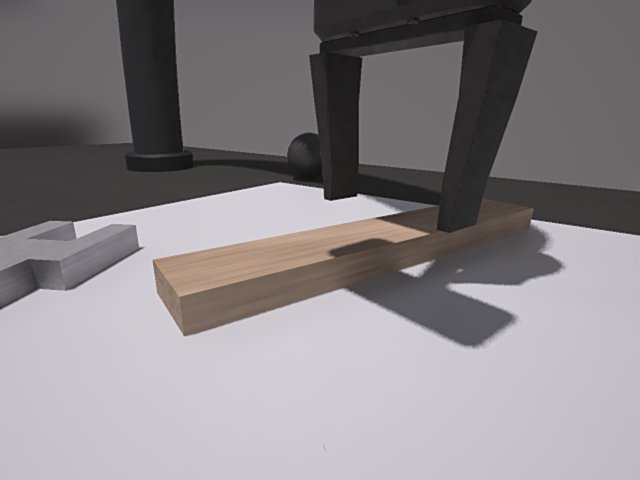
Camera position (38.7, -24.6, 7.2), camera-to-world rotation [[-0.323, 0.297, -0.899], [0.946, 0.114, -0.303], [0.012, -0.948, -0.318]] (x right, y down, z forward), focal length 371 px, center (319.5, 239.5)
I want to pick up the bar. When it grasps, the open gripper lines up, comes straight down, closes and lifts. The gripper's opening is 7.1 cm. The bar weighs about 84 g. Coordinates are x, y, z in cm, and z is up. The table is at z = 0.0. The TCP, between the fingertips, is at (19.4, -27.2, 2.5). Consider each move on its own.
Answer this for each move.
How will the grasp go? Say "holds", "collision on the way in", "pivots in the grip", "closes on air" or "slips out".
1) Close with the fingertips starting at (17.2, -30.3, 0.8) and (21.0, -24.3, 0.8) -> holds
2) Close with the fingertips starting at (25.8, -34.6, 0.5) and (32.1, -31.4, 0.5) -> collision on the way in
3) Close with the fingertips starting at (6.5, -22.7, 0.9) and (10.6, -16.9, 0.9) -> closes on air
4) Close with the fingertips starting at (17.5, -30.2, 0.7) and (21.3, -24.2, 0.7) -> holds
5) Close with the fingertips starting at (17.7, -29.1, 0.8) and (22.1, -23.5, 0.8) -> holds
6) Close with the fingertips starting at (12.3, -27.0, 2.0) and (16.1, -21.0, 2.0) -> closes on air
